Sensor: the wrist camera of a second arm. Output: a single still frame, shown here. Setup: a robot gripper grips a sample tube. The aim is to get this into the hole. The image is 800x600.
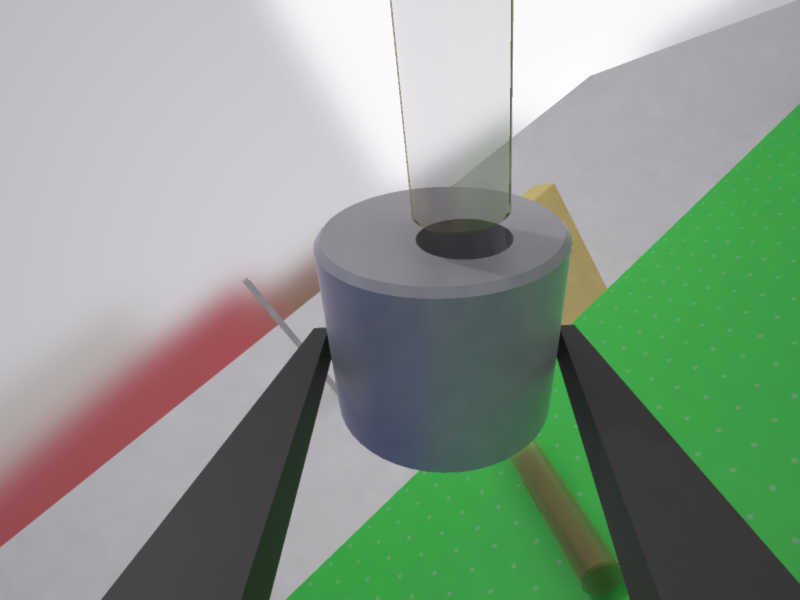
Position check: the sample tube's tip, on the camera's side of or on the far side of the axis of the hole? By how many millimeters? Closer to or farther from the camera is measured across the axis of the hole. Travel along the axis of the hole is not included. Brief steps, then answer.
Tip at [460, 214], hole at [463, 237]
Gap along the axis ≈ 6.9 mm
Pushed straight in, it lands at [460, 240]
Its miss has a component of 3.0 px towards the camera
Scale that way ≈ 1.66 px/mm
Offset = 3.0 / 1.66 = 1.8 mm
Answer: camera's side, 1.8 mm
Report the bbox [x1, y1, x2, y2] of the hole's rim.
[415, 218, 513, 259]
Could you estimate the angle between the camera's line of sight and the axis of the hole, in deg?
65°
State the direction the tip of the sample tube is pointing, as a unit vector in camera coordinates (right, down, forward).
[0.11, 0.84, 0.53]
